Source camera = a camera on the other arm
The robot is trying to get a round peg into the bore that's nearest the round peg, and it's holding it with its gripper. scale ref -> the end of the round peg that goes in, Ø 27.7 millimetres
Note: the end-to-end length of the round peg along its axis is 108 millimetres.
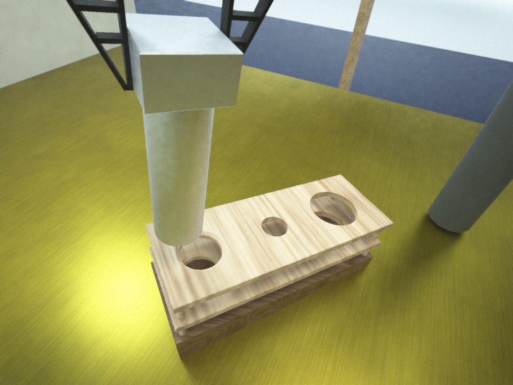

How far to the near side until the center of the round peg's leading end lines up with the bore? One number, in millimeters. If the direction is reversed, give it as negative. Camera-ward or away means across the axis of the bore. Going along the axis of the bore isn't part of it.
-4.7
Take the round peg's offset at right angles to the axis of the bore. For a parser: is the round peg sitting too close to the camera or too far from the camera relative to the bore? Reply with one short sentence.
It is too close to the camera.
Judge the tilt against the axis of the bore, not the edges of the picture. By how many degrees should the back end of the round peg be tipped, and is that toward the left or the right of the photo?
2.2°, toward the left.
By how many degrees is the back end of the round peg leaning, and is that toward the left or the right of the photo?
2.2°, toward the right.
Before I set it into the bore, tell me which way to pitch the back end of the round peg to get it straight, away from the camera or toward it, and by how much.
Away from the camera by 4.6°
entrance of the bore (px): [200, 249]
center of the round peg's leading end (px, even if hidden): [178, 228]
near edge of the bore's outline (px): [201, 268]
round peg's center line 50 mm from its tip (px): [179, 164]
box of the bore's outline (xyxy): [178, 233, 222, 268]
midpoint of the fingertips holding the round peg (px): [177, 85]
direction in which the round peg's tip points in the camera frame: [-0.19, 0.69, 0.70]
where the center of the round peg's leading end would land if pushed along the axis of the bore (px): [180, 256]
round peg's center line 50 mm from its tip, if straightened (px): [175, 159]
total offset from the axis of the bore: 14.0 mm
